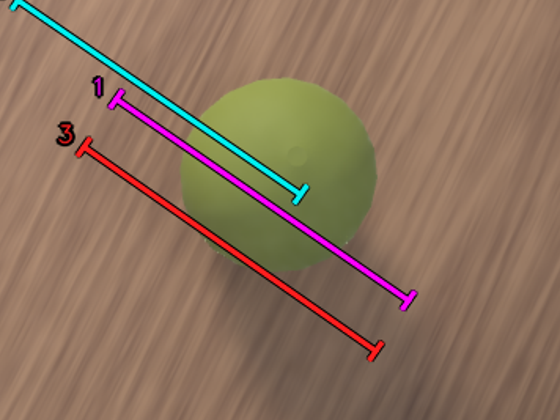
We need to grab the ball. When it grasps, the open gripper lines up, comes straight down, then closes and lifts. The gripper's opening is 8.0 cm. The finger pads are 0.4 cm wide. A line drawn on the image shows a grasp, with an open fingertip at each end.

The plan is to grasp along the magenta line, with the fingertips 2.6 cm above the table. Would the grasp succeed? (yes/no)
yes
